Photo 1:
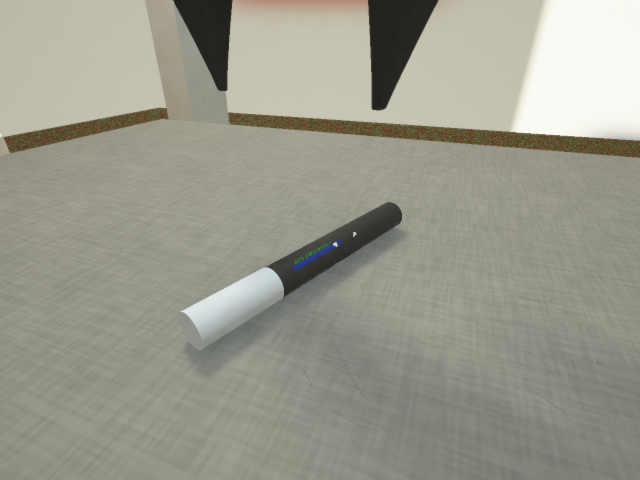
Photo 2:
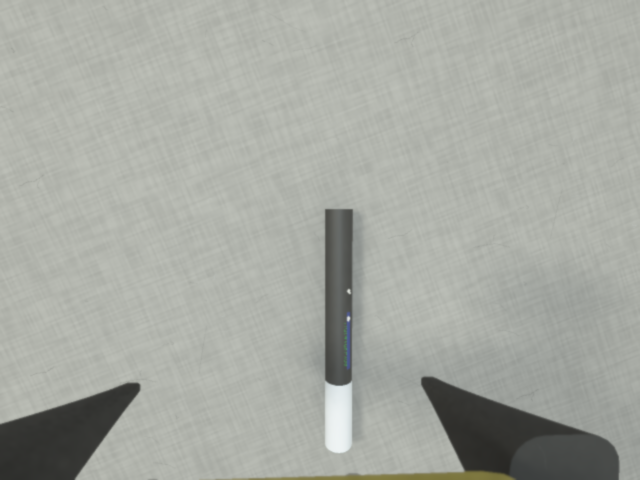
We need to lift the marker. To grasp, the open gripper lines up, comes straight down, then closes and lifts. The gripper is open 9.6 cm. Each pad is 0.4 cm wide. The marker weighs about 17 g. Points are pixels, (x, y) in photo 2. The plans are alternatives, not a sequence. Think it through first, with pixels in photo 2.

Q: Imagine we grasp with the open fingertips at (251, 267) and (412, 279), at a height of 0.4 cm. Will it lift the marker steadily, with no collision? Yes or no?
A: Way in: clear.
The fingers overlap it by 1.2 cm from their tips.
Width at the pads: 1.5 cm
Once gripped, the pads press on it about 5° from head-on.
Weight: about 17 g
Center of mass: (338, 329), 3.3 cm horizontally from the middle of where it's gripped
The pads can hold that.
Answer: Yes

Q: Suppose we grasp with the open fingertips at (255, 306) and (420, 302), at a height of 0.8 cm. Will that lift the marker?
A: Way in: clear.
The fingers overlap it by 0.8 cm from their tips.
Width at the pads: 1.5 cm
Once gripped, the pads press on it about 5° from head-on.
Weight: about 17 g
Center of mass: (338, 329), 1.5 cm horizontally from the middle of where it's gripped
The pads can hold that.
Answer: Yes
